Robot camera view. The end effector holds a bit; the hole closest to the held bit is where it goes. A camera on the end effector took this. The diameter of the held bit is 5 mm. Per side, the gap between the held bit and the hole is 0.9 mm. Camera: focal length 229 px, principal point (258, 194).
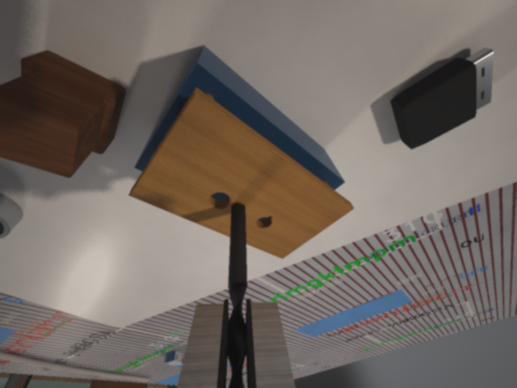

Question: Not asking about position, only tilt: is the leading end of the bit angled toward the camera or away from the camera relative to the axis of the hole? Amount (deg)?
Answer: toward, 1°
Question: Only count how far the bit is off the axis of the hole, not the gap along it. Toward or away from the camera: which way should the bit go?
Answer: Toward the camera
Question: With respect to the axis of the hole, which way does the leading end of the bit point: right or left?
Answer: right
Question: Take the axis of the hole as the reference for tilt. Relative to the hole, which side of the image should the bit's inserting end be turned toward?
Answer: Left
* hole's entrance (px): (219, 200)
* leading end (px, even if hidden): (238, 207)
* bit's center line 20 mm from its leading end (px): (238, 257)
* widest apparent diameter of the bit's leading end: 12 px
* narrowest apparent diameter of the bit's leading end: 8 px
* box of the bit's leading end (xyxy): [232, 203, 244, 211]
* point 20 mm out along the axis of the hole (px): (218, 251)
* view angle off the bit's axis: 46°
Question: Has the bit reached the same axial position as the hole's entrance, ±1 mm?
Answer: yes
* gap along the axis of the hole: 0.3 mm
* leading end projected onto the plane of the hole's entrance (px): (238, 206)
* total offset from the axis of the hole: 6.9 mm
